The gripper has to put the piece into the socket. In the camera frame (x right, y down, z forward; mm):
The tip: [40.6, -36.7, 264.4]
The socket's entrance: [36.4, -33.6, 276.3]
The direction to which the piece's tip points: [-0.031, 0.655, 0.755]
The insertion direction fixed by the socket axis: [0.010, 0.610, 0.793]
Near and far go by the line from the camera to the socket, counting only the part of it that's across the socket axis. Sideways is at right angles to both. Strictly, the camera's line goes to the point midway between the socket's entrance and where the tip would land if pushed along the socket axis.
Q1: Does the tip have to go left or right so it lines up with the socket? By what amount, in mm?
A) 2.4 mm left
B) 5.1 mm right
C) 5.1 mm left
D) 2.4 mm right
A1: C
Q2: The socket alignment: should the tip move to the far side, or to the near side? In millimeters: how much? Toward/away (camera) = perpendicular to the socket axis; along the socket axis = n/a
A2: far side, 3.8 mm
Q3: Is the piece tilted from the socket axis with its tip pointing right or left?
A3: left
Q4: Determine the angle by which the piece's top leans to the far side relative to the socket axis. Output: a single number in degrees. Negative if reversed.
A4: 3.7
